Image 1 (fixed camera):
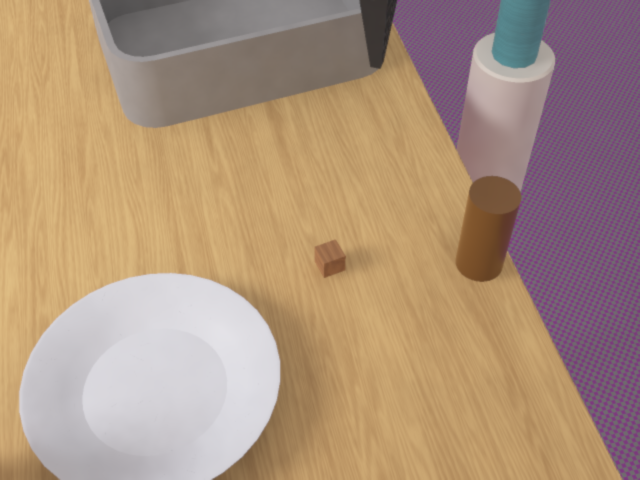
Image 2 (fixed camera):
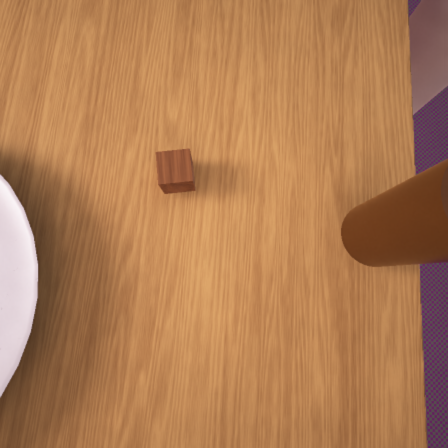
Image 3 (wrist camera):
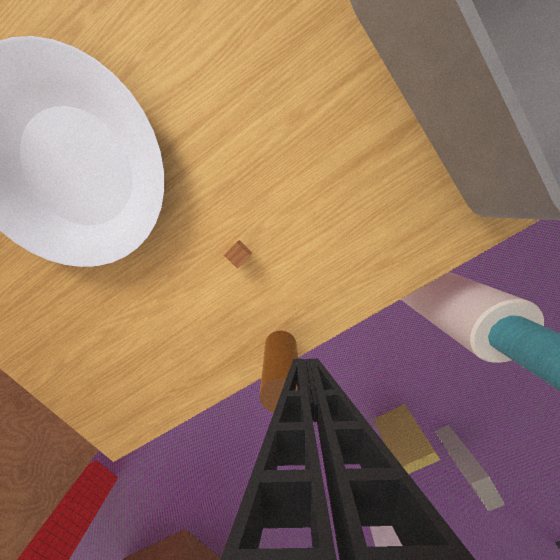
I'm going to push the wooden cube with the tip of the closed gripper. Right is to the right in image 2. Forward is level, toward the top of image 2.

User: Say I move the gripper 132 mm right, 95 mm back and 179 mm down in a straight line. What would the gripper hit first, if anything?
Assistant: The cylinder
